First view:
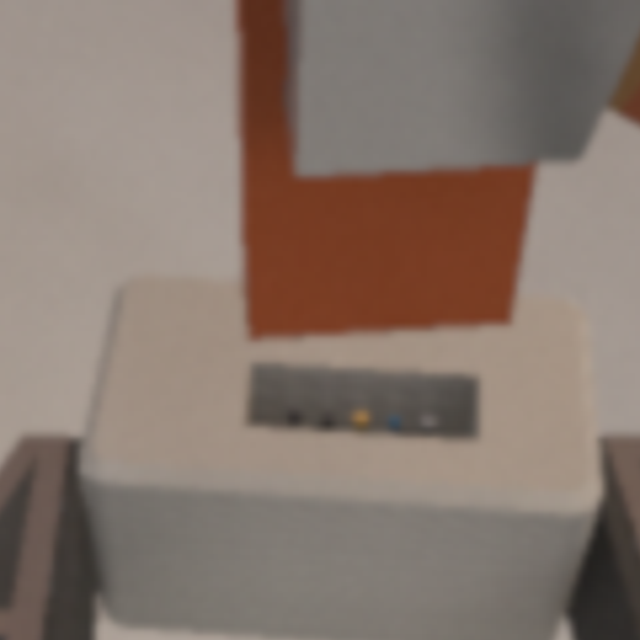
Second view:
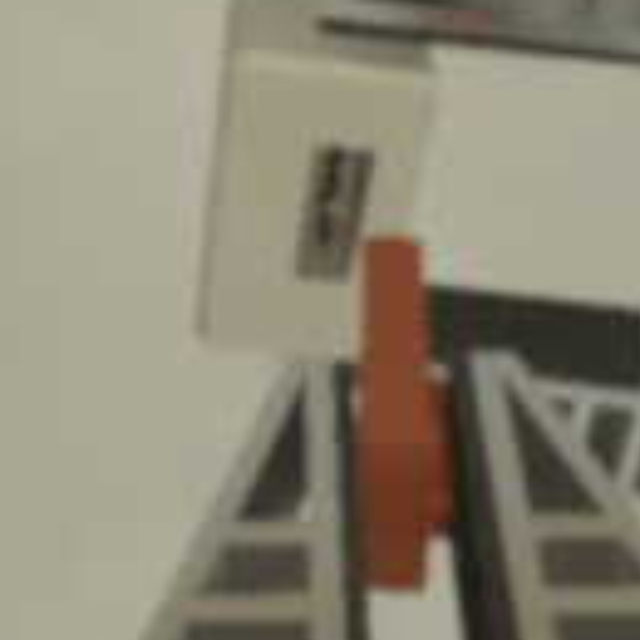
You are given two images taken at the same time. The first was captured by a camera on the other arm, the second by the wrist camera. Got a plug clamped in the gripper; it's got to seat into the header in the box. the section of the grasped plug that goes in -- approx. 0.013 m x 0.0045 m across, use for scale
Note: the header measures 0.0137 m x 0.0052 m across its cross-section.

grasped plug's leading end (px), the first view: (373, 307)
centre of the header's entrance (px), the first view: (363, 400)
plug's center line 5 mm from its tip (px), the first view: (379, 226)
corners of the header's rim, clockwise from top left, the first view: (251, 361), (480, 375), (481, 441), (243, 426)
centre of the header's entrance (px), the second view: (332, 217)
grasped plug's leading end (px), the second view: (389, 303)
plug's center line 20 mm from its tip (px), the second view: (392, 482)
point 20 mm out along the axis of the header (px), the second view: (340, 366)
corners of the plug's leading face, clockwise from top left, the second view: (362, 234), (422, 235), (414, 366), (360, 365)
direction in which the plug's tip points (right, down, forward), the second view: [0.04, -0.69, 0.72]
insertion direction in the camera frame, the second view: [-0.01, -0.68, 0.73]
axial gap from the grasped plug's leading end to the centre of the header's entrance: 11.5 mm
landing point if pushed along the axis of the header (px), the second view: (381, 222)
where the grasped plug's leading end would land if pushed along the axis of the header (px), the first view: (360, 455)

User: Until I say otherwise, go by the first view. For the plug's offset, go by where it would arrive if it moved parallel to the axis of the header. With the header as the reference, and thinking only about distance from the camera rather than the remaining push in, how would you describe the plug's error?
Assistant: Closer to the camera than the target

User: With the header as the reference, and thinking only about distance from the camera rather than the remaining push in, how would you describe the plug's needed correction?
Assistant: Further from the camera

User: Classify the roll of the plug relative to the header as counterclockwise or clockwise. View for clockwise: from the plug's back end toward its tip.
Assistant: counterclockwise

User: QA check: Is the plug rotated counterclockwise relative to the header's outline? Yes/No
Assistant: Yes

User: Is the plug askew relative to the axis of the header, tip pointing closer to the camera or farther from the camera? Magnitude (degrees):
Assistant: closer, 2.9 degrees
